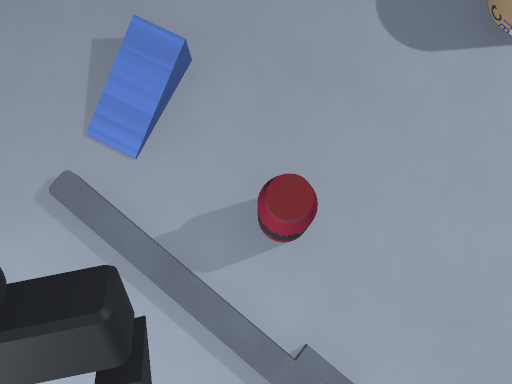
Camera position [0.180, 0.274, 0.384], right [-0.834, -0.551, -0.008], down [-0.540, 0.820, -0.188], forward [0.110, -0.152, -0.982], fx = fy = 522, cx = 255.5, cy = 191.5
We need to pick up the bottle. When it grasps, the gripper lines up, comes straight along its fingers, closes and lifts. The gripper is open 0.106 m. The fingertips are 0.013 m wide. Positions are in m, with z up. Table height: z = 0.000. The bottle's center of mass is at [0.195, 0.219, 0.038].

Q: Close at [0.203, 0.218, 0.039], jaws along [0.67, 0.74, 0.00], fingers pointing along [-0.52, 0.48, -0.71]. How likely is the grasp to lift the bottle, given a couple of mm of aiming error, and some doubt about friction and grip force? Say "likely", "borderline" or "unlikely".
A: likely
